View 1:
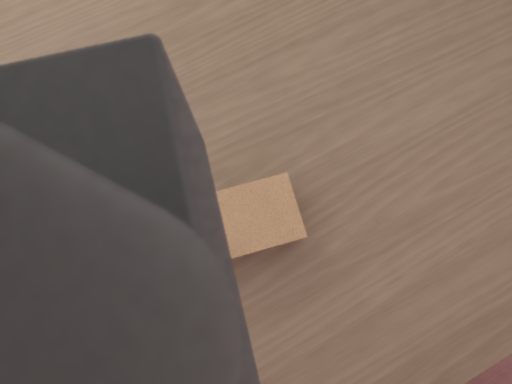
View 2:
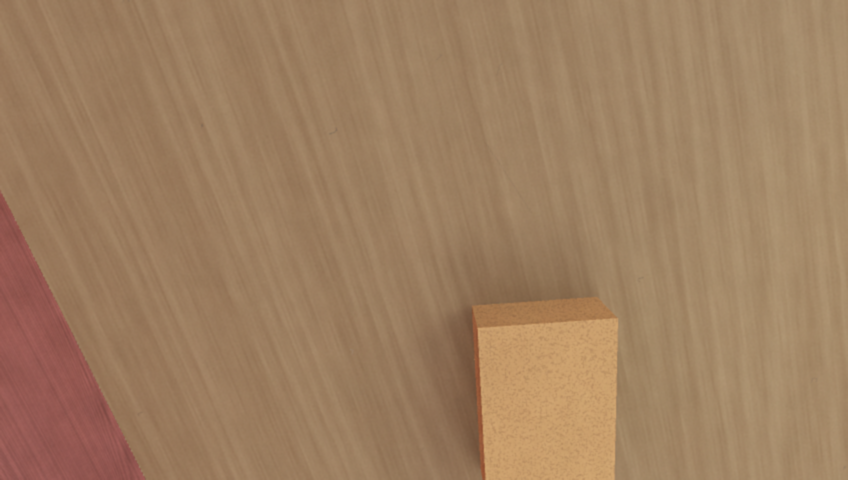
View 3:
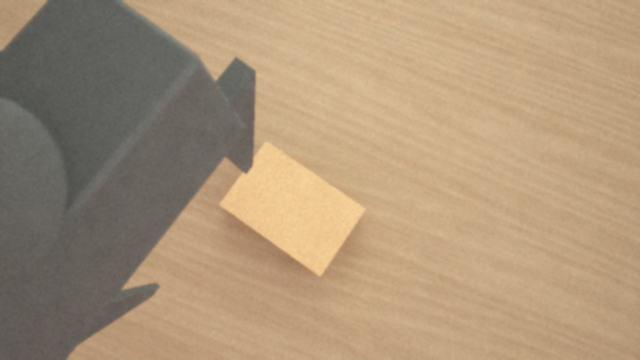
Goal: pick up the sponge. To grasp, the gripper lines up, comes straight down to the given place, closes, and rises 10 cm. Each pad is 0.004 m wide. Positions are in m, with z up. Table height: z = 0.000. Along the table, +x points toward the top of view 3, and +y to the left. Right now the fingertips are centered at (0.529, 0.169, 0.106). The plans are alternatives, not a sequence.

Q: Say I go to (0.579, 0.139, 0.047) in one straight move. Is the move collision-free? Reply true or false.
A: true

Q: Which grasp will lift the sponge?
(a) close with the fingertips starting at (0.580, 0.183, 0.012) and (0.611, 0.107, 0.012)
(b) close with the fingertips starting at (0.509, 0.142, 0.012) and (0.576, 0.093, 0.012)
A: (b)

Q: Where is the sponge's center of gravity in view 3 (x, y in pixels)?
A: (293, 208)
